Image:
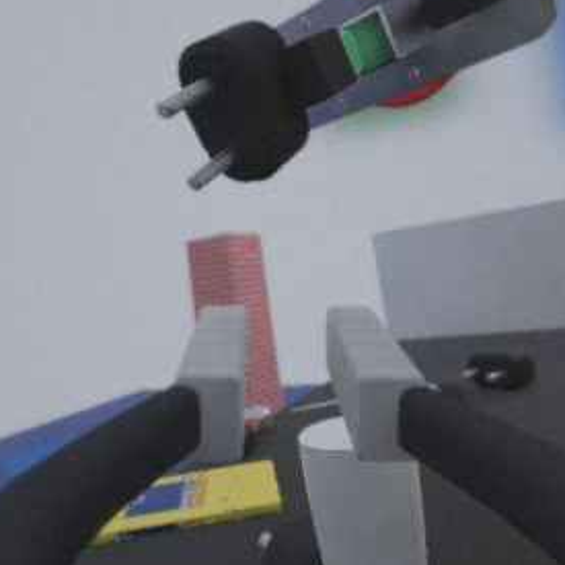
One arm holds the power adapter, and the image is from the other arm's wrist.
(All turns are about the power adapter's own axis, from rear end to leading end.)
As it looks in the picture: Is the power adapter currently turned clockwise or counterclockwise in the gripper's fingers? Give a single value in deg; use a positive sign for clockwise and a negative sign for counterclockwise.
12

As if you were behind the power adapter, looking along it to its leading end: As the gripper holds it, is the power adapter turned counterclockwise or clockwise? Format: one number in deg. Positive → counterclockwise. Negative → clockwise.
12

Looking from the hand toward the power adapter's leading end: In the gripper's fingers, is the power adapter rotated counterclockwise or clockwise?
counterclockwise

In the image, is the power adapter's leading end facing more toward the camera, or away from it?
toward

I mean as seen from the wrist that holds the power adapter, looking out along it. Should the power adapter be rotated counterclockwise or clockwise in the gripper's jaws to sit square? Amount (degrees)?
12 degrees clockwise
